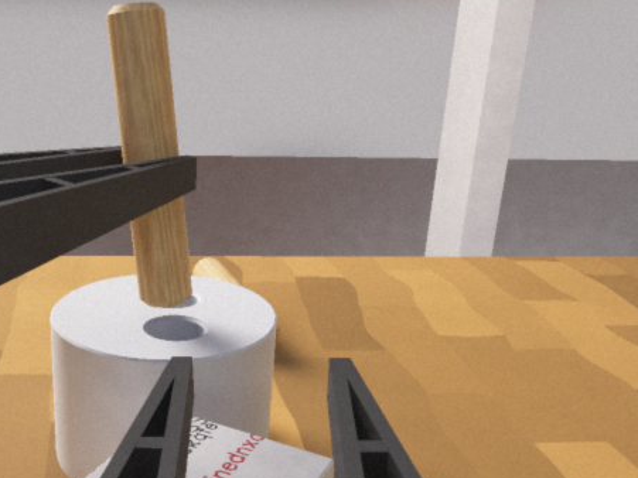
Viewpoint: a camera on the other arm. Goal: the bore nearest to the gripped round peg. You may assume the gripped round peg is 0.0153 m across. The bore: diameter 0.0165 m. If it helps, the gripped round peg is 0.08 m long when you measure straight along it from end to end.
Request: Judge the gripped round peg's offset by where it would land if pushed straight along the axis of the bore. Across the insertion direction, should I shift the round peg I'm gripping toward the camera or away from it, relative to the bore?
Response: I should shift it toward the camera.

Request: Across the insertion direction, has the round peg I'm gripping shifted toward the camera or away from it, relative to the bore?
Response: It has shifted away from the camera.

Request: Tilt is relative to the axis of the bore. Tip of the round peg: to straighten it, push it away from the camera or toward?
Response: Away

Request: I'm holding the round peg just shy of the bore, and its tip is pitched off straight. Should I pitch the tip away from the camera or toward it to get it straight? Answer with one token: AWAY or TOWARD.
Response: AWAY

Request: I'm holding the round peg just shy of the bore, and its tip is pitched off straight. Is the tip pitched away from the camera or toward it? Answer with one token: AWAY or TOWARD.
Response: TOWARD

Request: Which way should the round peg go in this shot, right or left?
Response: It should go right.

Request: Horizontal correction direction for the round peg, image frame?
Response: right

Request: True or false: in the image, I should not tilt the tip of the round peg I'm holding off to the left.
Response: False

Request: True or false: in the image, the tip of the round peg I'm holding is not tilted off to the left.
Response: True
